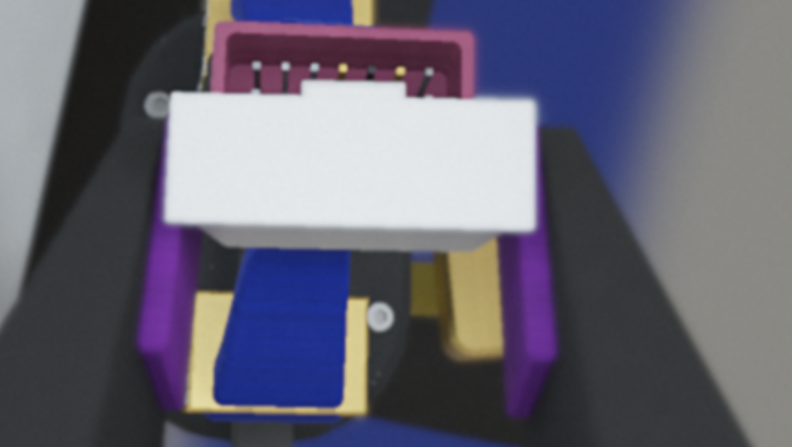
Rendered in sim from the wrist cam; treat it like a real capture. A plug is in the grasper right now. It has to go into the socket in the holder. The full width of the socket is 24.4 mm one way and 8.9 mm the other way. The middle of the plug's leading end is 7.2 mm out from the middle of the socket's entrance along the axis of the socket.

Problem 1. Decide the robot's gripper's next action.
Tilt the plug's back end 3° right and 4° up in the image, pivoting on its leading end. Move the plug 14.5 mm up in the image. Then push it straight in.
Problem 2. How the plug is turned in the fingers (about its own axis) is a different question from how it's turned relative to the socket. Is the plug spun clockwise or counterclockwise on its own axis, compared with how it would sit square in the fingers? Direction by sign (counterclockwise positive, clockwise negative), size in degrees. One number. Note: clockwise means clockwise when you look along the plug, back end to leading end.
0
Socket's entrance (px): [343, 78]
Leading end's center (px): [350, 204]
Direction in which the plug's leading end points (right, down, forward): [-0.01, 0.15, 0.99]
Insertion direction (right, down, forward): [-0.07, 0.23, 0.97]
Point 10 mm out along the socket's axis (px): [350, 46]
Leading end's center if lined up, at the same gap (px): [348, 56]
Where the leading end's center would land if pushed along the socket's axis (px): [345, 217]
